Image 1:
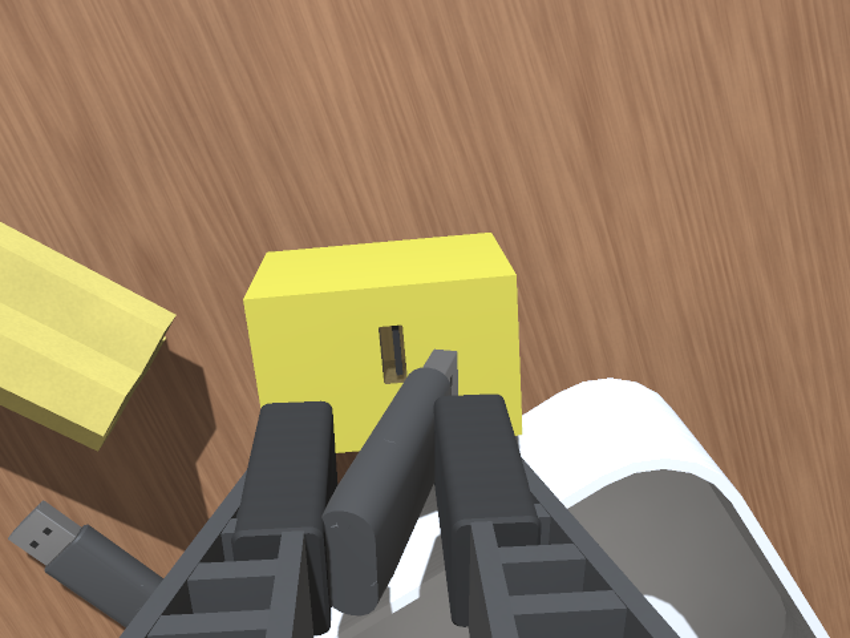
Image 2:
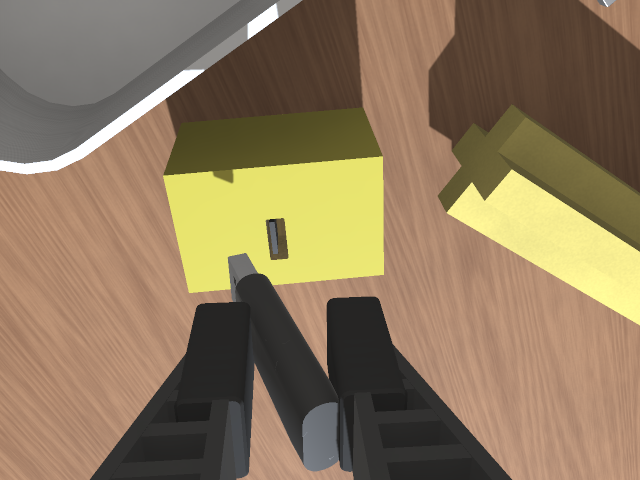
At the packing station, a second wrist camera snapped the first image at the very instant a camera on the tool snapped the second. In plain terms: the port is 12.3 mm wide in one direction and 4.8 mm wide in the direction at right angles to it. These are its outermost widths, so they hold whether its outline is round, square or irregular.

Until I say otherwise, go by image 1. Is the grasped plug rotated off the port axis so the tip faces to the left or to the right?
right
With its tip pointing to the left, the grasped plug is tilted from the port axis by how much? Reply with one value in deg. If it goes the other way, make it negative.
-18
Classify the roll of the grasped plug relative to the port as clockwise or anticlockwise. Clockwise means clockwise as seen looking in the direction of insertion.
clockwise
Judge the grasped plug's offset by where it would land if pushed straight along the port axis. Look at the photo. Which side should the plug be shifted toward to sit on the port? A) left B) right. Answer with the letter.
A
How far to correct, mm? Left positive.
9.2 mm
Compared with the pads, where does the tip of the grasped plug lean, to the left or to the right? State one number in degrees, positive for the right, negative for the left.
18
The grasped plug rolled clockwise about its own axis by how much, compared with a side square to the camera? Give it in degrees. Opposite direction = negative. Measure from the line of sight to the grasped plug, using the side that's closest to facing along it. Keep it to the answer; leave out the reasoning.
-25
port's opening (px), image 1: [393, 354]
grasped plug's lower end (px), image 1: [445, 380]
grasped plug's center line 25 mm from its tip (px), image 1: [408, 450]
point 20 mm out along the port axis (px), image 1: [395, 398]
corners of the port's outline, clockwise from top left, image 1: [378, 327], [402, 324], [407, 382], [384, 384]
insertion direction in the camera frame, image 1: [-0.06, -0.34, 0.94]
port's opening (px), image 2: [277, 239]
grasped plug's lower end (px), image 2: [238, 276]
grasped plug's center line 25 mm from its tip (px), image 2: [272, 339]
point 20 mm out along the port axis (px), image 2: [278, 285]
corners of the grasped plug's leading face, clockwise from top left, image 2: [227, 256], [246, 252], [249, 294], [231, 299]
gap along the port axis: 14.5 mm
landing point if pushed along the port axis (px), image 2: [241, 243]
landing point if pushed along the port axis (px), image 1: [439, 349]
